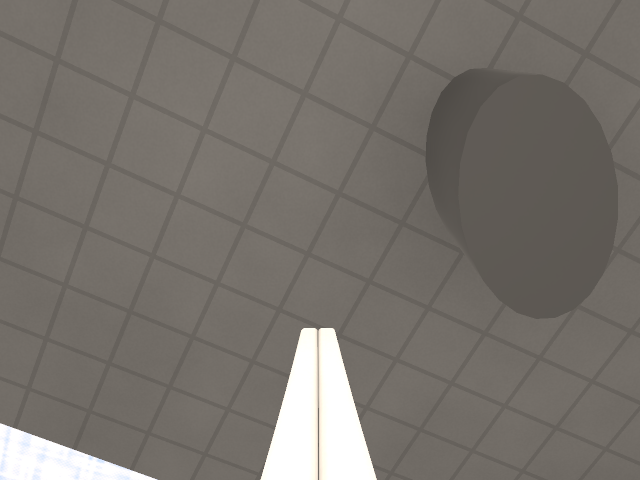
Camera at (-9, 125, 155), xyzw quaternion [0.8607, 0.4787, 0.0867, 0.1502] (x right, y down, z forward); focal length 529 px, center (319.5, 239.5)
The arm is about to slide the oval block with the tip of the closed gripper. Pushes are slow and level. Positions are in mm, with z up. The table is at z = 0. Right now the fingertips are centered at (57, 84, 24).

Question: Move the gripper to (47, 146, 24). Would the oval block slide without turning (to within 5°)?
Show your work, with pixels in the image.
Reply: The push goes from (318, 341) to (501, 202).
In the image, it goes mostly right.
The center of mass is at (510, 186). Projected to the push's height, it's at (516, 190).
The push's line passes through the center of mass.
Pushing right, through the center of mass, slides it with almost no turn.
Answer: Yes
